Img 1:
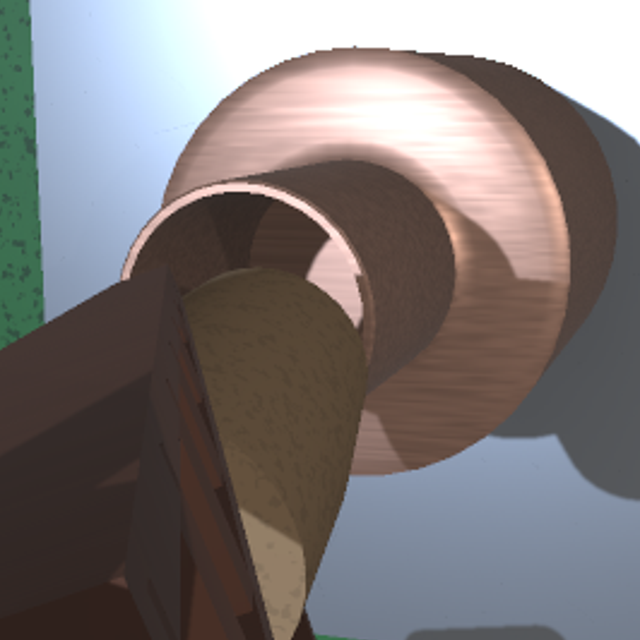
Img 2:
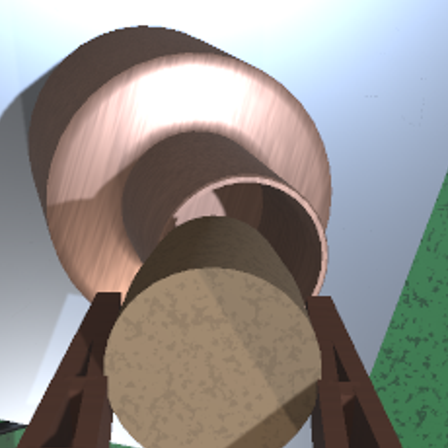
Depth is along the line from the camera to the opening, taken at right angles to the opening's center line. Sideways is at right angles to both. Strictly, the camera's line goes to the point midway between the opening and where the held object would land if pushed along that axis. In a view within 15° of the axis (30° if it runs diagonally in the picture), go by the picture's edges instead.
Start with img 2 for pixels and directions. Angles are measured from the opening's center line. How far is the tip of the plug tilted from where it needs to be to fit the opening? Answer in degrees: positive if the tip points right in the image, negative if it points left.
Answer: +12°
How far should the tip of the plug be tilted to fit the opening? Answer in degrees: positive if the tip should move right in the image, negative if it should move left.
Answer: -12°
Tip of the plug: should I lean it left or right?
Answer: Left.
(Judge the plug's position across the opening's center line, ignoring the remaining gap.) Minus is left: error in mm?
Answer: -6.0 mm
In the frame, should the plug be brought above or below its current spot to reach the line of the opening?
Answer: Above
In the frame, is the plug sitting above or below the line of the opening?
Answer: Below
